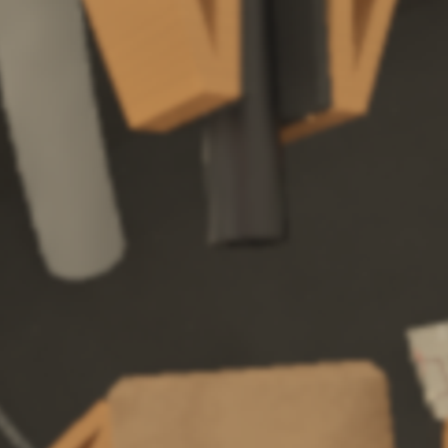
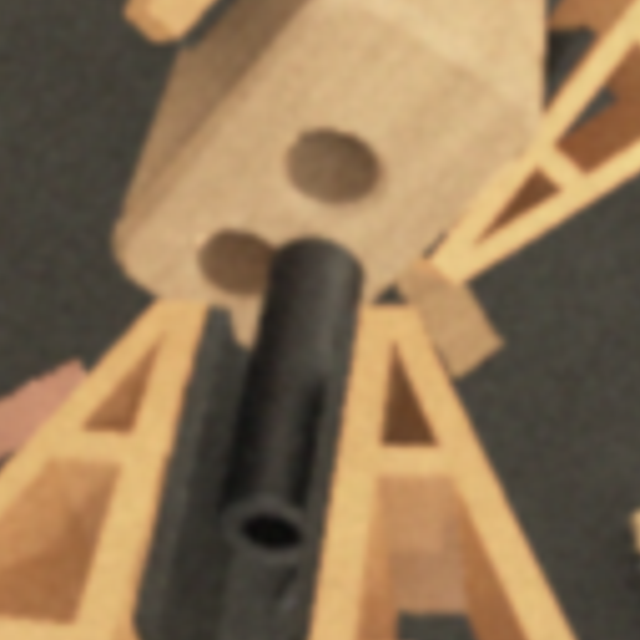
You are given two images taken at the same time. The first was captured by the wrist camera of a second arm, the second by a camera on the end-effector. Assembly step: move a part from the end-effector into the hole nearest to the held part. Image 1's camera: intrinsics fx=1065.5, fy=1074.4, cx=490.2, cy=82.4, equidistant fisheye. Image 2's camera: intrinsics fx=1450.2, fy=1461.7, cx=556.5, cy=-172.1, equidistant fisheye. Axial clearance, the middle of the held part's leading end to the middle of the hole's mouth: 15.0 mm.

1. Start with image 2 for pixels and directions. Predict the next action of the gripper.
It's lined up and straight, so slide it straight in.
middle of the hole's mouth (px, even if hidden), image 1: (263, 372)
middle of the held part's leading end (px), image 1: (249, 243)
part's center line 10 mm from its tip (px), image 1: (243, 158)
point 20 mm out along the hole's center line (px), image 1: (249, 200)
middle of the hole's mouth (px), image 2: (330, 174)
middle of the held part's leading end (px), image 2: (317, 272)
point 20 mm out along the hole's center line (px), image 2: (305, 307)
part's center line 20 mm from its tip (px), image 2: (289, 427)
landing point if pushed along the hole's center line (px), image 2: (334, 174)
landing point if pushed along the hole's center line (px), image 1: (260, 373)
